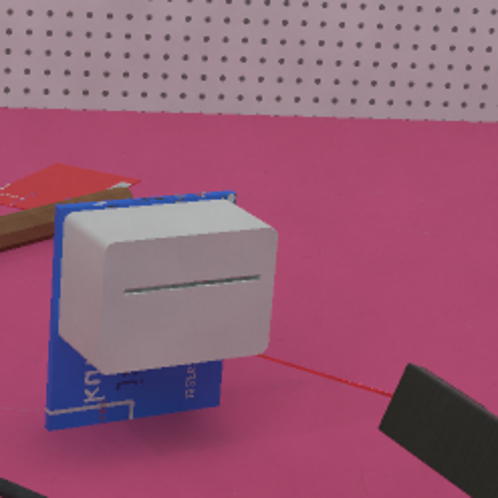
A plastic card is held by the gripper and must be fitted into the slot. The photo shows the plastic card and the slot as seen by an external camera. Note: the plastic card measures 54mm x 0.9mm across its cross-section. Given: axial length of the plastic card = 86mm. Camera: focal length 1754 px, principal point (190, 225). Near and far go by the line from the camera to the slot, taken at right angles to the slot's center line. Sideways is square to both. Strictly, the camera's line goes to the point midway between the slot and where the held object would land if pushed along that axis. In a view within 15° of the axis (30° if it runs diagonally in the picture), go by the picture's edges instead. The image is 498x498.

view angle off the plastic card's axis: 45°
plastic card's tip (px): (316, 372)
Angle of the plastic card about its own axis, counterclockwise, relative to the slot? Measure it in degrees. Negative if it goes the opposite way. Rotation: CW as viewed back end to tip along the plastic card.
-22
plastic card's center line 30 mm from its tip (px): (383, 393)
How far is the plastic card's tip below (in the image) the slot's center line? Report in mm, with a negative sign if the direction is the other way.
0.1
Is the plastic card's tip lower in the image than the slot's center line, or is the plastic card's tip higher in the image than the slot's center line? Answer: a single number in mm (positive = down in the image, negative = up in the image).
0.1
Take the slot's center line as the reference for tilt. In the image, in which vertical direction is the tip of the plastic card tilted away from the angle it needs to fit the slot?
Down
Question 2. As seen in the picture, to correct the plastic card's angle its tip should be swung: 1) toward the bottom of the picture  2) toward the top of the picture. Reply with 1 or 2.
2
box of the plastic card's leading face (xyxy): [259, 354, 369, 389]
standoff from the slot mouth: 81.8 mm
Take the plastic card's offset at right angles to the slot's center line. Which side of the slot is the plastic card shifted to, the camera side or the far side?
The far side, 2.0 mm.
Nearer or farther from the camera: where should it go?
nearer
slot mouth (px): (194, 284)
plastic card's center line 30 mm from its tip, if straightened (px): (367, 409)
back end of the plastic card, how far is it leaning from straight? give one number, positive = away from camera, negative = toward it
+4°
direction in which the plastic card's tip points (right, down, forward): [-0.62, -0.15, 0.77]
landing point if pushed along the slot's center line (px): (197, 287)
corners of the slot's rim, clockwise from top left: (127, 289), (258, 275), (258, 279), (127, 293)
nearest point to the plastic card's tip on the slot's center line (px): (312, 369)
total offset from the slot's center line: 2.0 mm
